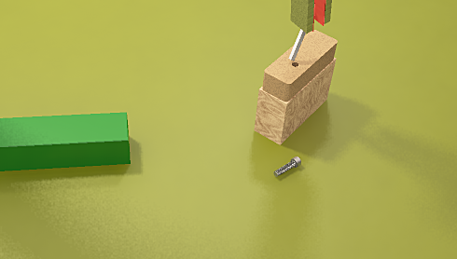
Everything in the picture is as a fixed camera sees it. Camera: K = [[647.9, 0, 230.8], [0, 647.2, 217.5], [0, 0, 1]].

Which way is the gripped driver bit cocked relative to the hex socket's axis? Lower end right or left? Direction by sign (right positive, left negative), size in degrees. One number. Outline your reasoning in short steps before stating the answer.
Lower end at (291, 59)
20 mm back along its center line: (300, 39)
If it were straight, that would be at (294, 41)
The difference has a component of 5.1 px right
At about 1.12 px/mm, that's 5.1 / 1.12 = 4.6 mm
Its top leans asin(4.6 / 20) = 13° that way, so its lower end points left
Final answer: -13

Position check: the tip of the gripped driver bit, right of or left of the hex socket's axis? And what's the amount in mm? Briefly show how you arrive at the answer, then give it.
Lower end at (291, 59), hex socket at (295, 64)
Gap along the axis ≈ 2.8 mm
Pushed straight in, it lands at (291, 62)
Its miss has a component of 4.4 px left
Scale that way ≈ 1.1 px/mm
Offset = 4.4 / 1.1 = 4.0 mm
Final answer: 4.0 mm left

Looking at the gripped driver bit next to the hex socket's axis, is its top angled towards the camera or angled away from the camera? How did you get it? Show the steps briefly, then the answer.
If it were straight, the gripped driver bit would be seen about 53° from end-on
It's seen about 77° from end-on
Its top leans 77 - 53 = 24° away from the camera, so its lower end points towards the camera
Final answer: away

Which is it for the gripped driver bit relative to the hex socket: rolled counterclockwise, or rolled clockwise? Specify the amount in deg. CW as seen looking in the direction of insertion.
Hard to tell from this view: probably between 38° clockwise and 16° counterclockwise. I'd look again from closer, or from another side.

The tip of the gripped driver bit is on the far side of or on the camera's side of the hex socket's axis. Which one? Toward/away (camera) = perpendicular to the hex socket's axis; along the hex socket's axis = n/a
far side

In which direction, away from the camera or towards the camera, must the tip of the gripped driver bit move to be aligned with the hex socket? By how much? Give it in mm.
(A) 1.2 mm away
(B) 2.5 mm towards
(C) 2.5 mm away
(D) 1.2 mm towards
B
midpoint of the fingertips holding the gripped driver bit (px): (310, 22)
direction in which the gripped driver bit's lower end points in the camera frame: [-0.34, 0.82, 0.47]
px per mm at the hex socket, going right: 1.1
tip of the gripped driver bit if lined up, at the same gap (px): (295, 62)
